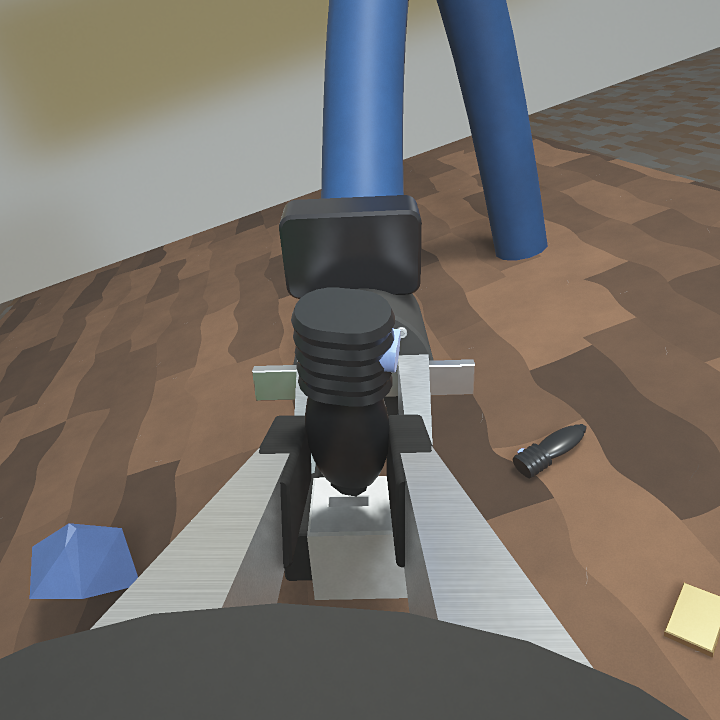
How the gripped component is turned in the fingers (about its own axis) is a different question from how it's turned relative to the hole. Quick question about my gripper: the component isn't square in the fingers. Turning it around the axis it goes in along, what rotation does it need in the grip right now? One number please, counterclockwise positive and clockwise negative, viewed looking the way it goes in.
11°

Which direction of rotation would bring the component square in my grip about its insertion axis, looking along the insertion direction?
Counterclockwise

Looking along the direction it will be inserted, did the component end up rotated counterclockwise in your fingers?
No

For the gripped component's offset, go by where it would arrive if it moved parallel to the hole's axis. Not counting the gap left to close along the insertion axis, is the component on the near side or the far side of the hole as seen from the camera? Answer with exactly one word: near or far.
near

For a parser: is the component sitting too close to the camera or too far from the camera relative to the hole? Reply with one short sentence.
It is too close to the camera.

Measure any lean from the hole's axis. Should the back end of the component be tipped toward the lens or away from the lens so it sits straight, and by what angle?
Away from the lens, 11°

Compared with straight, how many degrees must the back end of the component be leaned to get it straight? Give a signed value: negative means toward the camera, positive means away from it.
+11°

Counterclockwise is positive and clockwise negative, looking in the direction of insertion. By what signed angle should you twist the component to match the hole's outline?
+11°

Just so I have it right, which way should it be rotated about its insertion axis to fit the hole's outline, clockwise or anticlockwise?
Anticlockwise

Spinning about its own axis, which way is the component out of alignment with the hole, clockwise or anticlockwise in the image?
It's out clockwise.
